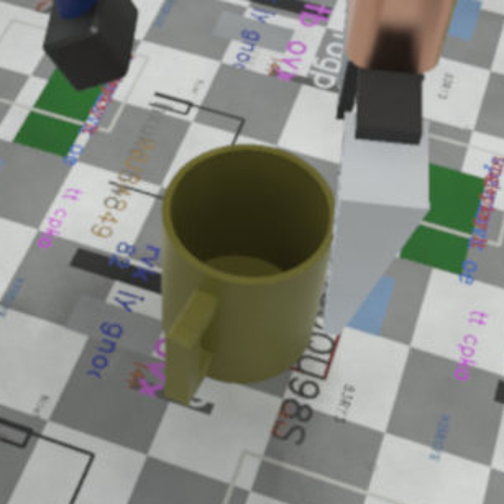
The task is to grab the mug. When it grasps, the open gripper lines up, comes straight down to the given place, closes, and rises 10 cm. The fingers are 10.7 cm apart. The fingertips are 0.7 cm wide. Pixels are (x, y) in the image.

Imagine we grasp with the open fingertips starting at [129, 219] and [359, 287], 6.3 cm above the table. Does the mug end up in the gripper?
Yes.
